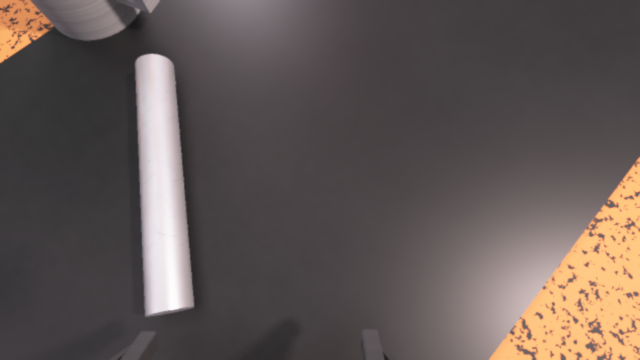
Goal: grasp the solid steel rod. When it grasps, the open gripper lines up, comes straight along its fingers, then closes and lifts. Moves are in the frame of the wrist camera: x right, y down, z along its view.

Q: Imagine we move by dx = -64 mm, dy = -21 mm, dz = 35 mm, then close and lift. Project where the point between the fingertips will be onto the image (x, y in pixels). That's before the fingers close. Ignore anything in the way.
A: [147, 268]

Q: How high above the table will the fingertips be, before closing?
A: 21 mm

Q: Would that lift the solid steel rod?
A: No.

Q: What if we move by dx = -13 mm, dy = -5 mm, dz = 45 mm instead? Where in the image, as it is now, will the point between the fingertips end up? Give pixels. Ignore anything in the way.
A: [248, 292]
